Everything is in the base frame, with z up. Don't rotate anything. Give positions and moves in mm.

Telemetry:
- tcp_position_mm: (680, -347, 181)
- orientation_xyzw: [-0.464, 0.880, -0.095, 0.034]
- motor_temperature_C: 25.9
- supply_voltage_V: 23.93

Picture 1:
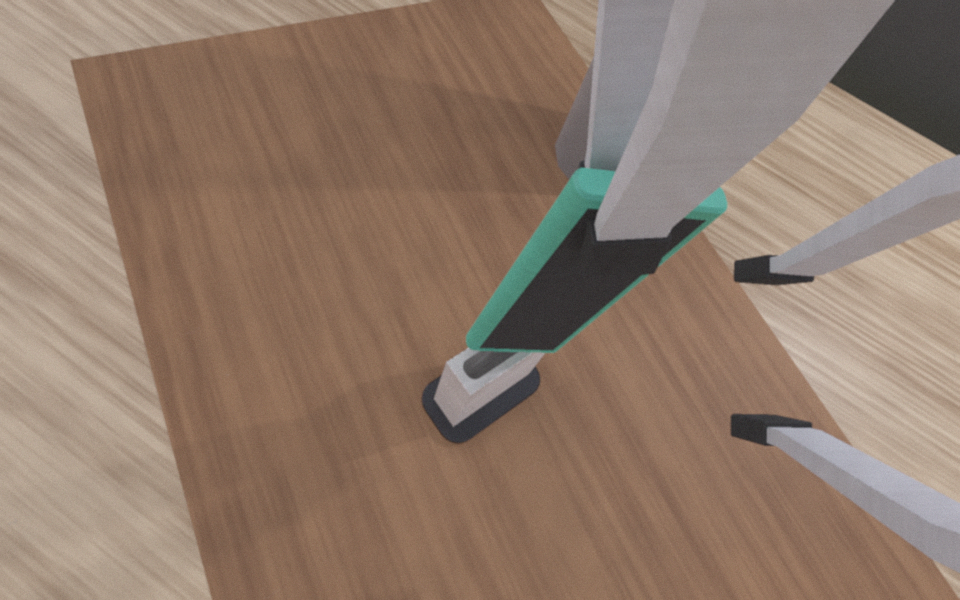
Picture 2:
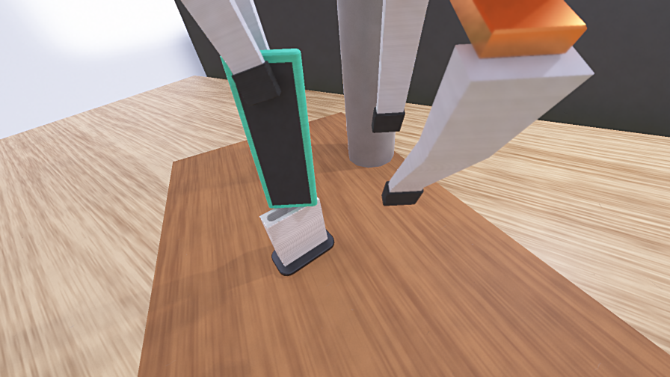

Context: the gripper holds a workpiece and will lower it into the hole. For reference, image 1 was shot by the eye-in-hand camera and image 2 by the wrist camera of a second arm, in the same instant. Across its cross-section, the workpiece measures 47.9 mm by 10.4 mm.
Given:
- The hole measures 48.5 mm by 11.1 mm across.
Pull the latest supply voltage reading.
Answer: 23.93 V
